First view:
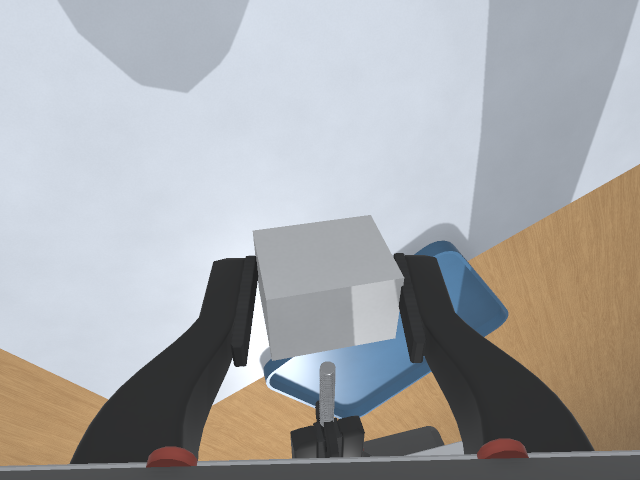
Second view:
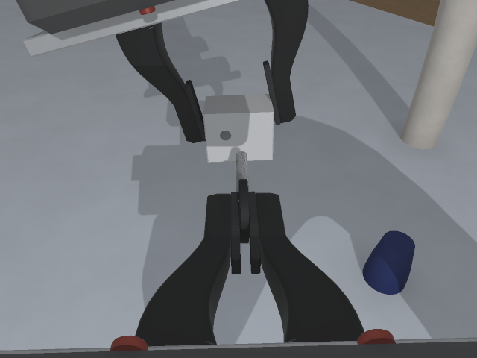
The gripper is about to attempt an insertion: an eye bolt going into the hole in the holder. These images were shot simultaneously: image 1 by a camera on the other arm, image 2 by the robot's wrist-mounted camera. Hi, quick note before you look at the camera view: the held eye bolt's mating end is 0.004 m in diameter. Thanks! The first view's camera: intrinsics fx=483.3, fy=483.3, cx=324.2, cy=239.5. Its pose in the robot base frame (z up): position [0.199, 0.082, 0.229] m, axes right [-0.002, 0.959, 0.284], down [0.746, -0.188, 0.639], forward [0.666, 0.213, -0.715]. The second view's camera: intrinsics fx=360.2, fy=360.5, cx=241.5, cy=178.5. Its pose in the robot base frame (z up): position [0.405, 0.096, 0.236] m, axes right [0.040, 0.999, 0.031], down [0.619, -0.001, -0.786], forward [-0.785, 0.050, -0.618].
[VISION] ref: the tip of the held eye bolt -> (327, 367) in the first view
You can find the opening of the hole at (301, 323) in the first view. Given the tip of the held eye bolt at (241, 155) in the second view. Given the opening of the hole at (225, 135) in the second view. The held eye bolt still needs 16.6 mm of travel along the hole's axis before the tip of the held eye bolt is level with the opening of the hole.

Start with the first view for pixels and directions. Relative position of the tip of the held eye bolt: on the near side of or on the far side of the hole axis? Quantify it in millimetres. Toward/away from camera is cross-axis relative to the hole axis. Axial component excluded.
0.5 mm to the far side

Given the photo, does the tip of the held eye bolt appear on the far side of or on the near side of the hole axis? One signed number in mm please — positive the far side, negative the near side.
0.5

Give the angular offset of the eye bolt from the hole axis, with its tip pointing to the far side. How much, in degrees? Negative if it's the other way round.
0.0

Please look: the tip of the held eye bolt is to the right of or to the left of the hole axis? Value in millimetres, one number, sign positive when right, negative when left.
6.0
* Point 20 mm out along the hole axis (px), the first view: (303, 377)
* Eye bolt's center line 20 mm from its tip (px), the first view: (326, 413)
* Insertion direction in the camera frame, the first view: [0.01, -0.78, -0.62]
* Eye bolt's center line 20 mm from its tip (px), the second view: (242, 189)
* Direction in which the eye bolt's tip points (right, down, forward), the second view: [-0.02, -0.57, 0.82]
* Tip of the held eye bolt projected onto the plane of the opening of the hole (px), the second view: (240, 133)
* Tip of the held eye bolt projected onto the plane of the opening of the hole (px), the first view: (328, 321)

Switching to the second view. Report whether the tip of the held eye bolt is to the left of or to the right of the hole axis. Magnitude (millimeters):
5.9 mm right
